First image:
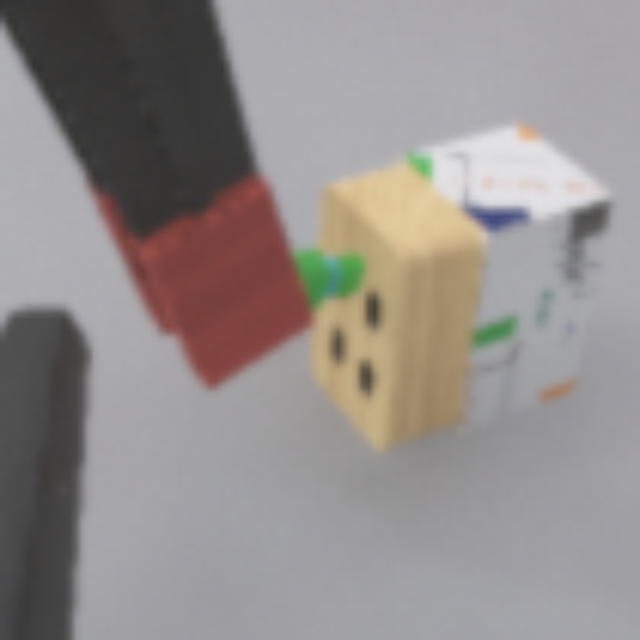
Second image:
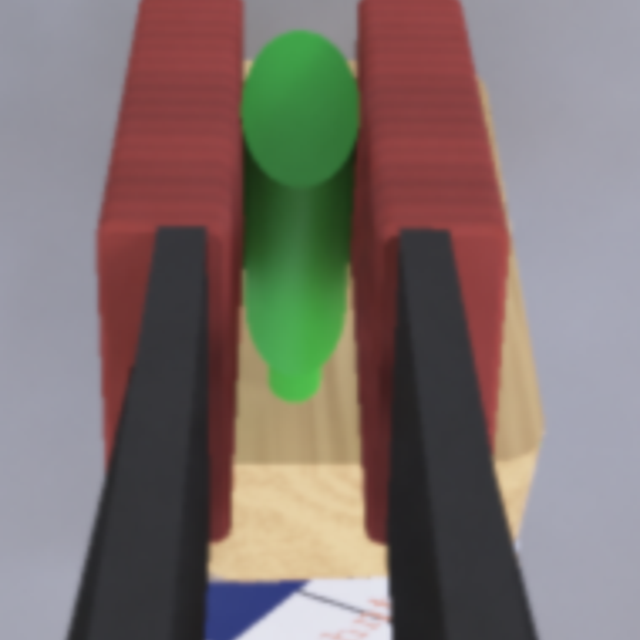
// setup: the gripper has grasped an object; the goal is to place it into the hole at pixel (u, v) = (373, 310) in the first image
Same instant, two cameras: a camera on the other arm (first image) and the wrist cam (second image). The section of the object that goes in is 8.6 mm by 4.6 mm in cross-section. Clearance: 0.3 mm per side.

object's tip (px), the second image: (294, 360)
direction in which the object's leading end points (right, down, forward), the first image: [0.80, -0.18, 0.57]
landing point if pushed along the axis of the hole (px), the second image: (291, 393)
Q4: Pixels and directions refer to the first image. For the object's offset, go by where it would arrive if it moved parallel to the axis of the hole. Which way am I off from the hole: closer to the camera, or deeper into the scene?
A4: Closer to the camera.
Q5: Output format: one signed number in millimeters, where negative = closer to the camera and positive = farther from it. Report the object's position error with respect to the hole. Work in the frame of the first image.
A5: -7.1
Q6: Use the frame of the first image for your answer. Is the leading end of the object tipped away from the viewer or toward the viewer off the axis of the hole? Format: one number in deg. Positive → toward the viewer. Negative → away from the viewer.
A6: -8
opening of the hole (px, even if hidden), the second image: (287, 301)
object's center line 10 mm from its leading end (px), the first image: (312, 281)
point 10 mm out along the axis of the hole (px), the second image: (293, 228)
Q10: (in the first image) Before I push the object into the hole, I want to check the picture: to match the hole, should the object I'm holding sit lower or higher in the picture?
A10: lower
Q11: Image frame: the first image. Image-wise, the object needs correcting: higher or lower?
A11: Lower
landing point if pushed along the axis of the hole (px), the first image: (377, 266)
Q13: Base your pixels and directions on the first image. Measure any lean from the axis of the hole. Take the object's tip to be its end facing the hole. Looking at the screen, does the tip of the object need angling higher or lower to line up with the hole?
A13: Higher
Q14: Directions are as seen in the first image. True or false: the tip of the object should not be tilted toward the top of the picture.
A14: False
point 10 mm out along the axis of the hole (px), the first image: (328, 324)
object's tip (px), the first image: (356, 273)
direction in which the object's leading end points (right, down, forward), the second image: [-0.02, 0.56, 0.83]
